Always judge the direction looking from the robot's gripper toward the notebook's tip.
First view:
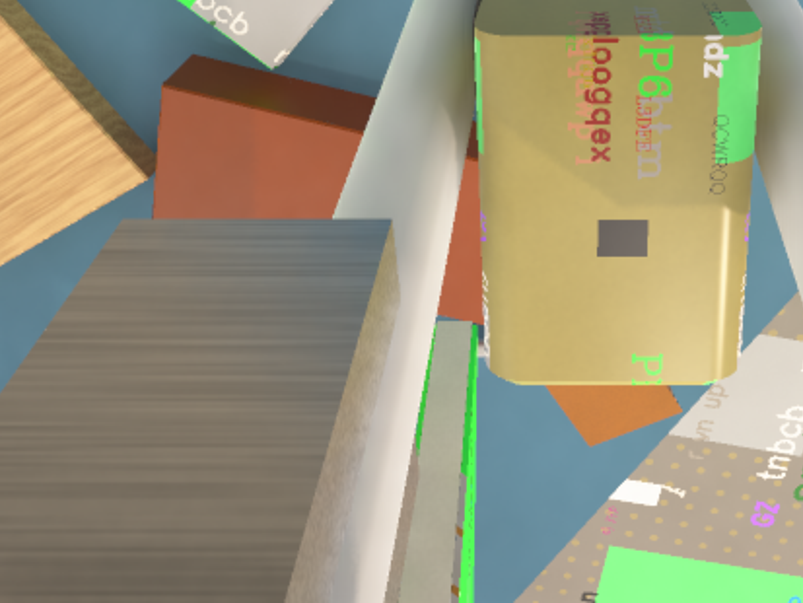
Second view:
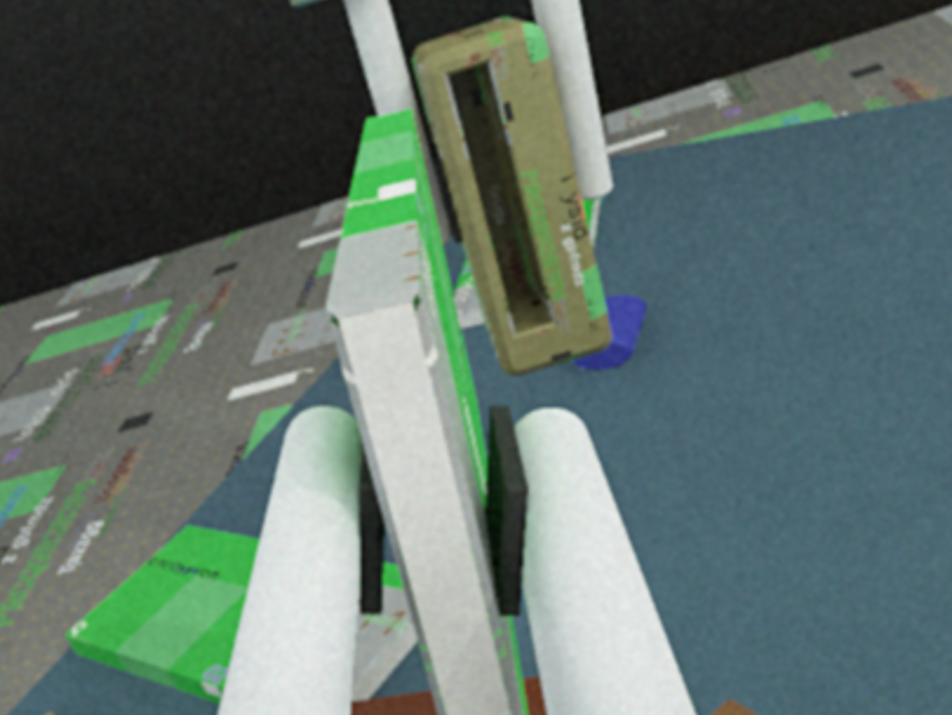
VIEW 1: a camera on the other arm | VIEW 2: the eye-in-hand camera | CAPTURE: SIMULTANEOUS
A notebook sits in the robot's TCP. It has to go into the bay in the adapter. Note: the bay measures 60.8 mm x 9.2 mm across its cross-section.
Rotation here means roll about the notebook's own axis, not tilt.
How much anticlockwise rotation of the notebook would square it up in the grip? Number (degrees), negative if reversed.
-14

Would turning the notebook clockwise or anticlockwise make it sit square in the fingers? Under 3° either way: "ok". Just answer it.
Clockwise

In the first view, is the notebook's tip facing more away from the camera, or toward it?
Toward
